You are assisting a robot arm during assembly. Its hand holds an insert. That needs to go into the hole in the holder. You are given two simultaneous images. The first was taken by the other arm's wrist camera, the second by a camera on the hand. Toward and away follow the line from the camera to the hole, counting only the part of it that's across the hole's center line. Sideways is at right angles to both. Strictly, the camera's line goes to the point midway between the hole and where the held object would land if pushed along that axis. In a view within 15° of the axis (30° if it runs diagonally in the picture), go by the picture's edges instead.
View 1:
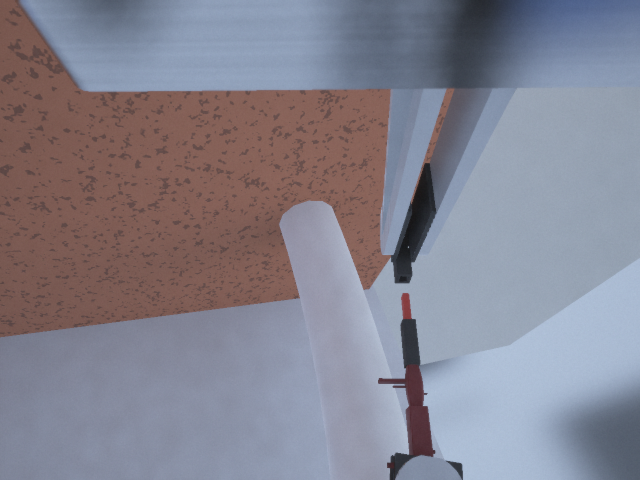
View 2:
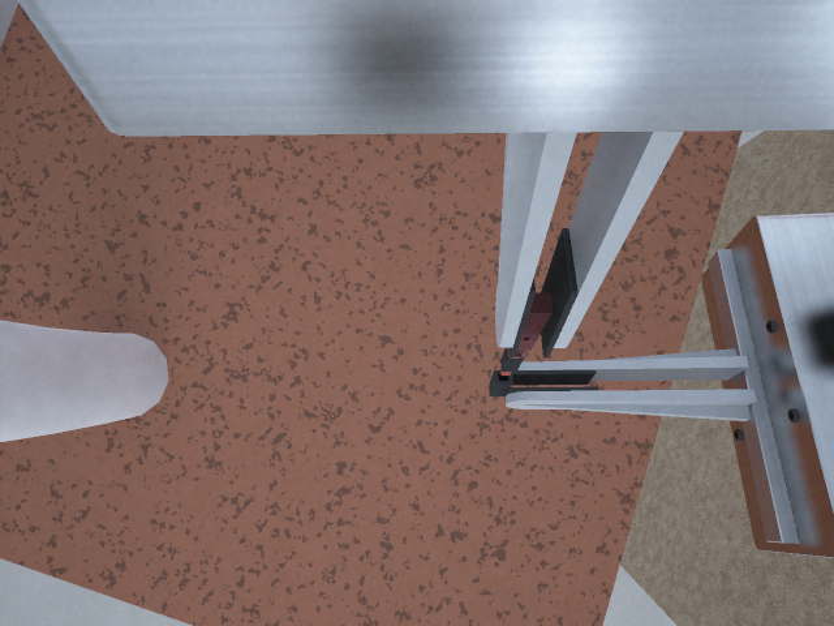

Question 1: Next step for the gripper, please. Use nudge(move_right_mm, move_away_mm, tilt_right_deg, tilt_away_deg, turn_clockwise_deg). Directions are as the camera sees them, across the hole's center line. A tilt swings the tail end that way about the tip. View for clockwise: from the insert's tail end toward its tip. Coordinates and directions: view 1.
nudge(0.0, 0.0, 0, 0, 0)
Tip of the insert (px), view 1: (405, 295)
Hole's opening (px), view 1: (403, 279)
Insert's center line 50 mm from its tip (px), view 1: (420, 448)
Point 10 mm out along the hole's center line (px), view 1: (406, 303)
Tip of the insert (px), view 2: (505, 372)
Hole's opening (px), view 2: (503, 377)
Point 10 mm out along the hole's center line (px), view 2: (506, 370)
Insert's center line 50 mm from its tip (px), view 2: (525, 329)
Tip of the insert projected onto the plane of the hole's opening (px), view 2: (503, 377)
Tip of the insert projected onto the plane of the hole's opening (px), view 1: (403, 279)
